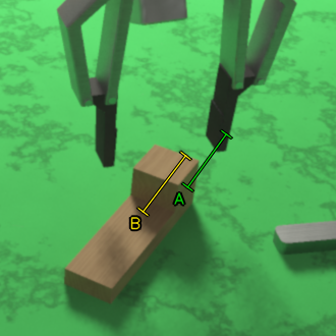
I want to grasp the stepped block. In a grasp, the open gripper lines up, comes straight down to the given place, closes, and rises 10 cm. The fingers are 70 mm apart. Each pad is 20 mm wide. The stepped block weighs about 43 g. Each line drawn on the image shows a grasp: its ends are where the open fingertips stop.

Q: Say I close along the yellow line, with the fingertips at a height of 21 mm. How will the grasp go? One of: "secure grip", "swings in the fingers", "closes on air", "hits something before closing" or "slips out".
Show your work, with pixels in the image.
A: Open fingertips: (143, 211) and (185, 155)
Way in: clear.
The fingers overlap it by 14 mm from their tips.
Width at the pads: 31 mm
Once gripped, the pads press on it head-on.
Weight: about 43 g
Center of mass: (143, 215), 29 mm horizontally from the middle of where it's gripped
The pads can hold that.
Answer: secure grip
